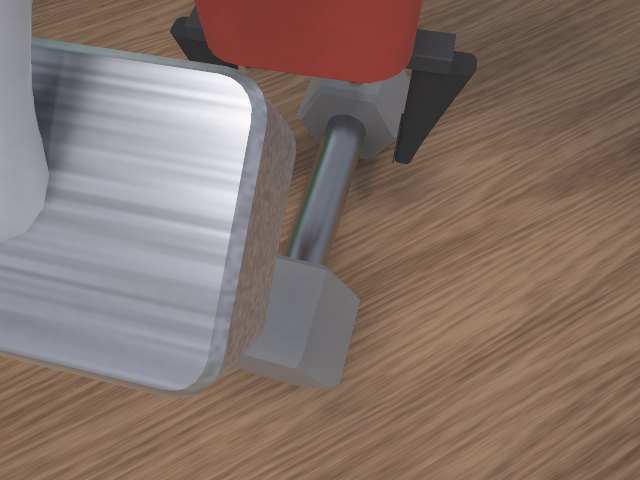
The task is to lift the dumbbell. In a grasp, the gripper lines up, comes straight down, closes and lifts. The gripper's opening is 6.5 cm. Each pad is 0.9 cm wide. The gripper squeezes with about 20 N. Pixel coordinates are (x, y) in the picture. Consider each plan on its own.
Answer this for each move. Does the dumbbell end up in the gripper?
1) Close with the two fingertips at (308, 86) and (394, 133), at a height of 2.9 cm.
No
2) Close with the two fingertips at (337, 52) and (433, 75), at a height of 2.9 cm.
No
